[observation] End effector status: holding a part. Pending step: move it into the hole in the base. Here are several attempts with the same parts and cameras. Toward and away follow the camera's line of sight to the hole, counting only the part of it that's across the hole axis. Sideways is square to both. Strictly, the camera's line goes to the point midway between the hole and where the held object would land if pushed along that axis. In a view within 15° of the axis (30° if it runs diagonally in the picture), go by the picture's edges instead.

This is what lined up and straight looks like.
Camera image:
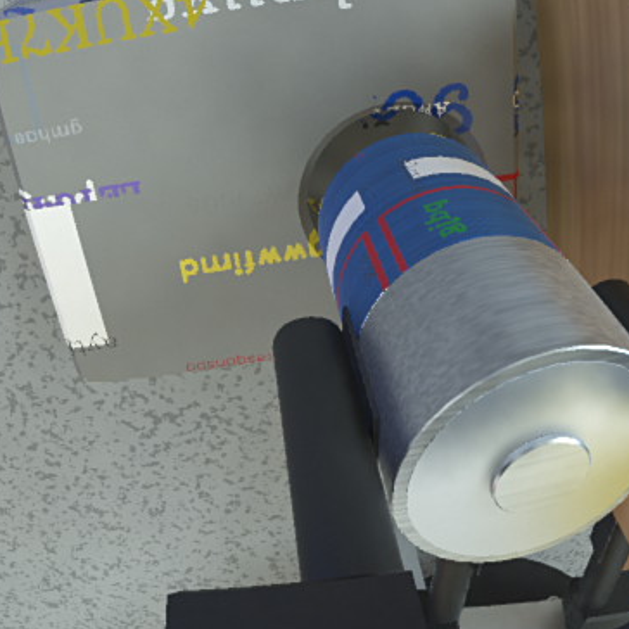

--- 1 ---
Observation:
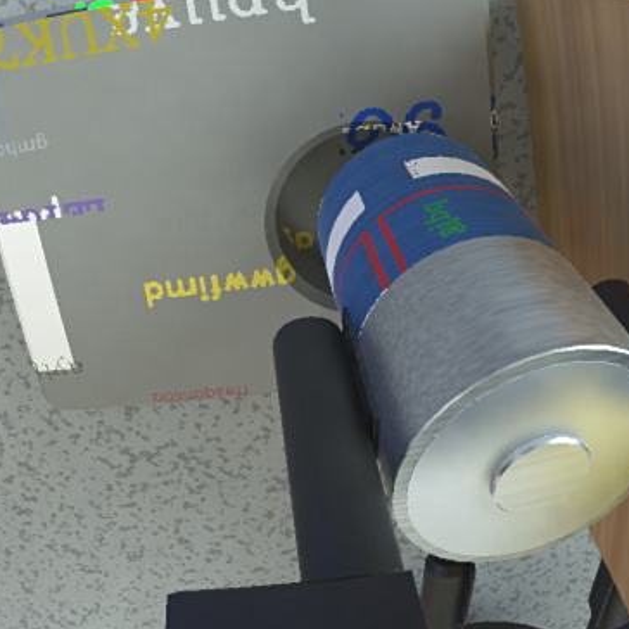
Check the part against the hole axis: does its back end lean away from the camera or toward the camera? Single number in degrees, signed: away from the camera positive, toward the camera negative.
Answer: +7
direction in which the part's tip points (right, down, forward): [-0.04, -0.43, 0.90]

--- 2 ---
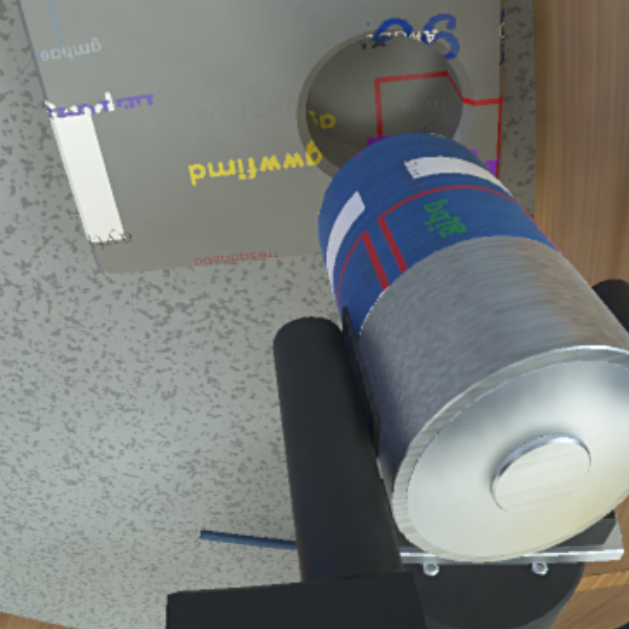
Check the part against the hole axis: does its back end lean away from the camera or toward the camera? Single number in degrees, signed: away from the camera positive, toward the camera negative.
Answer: -7
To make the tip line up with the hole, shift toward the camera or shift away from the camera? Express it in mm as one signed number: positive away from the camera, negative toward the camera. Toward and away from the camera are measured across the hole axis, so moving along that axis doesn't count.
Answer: -6.1
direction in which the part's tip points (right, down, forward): [-0.04, -0.43, 0.90]

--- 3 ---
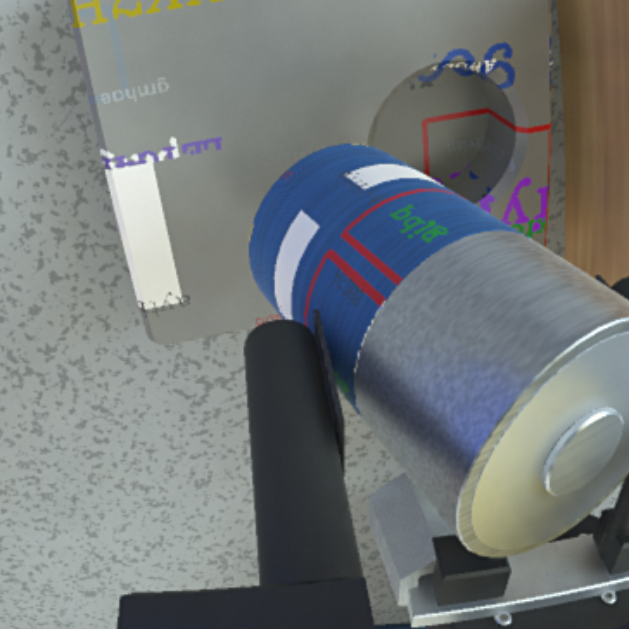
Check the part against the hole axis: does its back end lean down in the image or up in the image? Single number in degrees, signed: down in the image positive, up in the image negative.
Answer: -2
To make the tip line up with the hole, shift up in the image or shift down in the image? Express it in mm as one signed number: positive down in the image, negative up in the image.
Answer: -6.9
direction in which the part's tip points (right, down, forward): [-0.34, -0.36, 0.87]

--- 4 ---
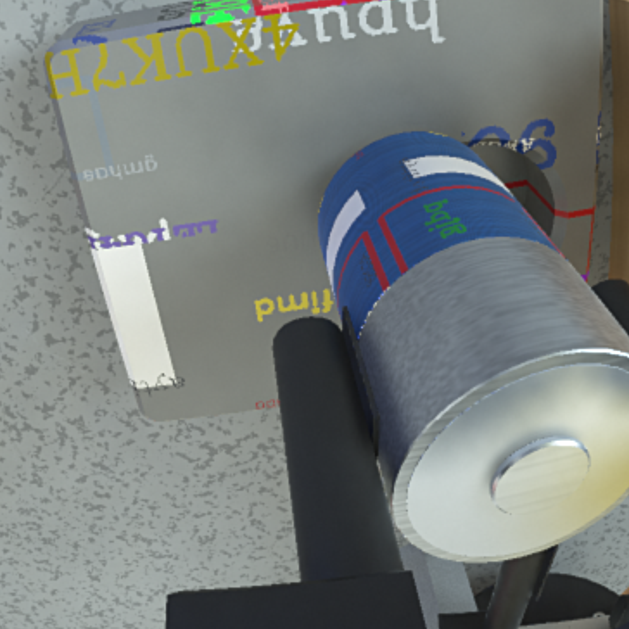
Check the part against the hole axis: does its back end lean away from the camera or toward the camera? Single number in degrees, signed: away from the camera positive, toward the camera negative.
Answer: 0
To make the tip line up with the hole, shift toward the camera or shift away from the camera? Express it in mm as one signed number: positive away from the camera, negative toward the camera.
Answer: +11.4
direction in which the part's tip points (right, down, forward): [-0.04, -0.44, 0.90]
